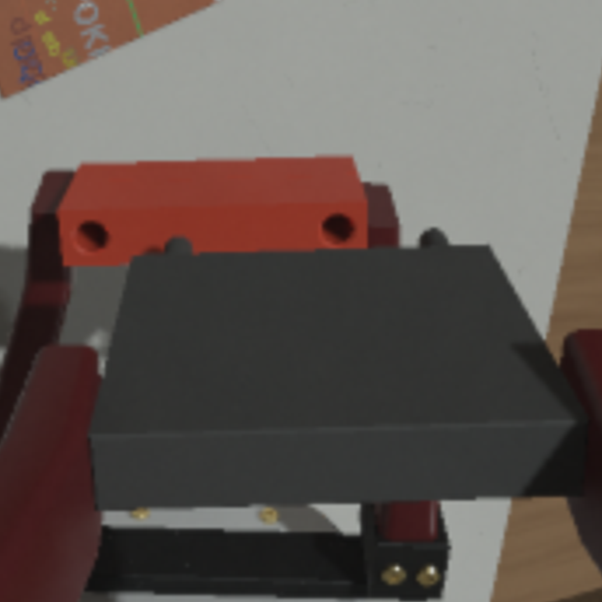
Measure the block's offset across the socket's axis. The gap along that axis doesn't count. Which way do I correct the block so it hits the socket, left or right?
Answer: left

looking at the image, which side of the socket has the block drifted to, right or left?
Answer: right
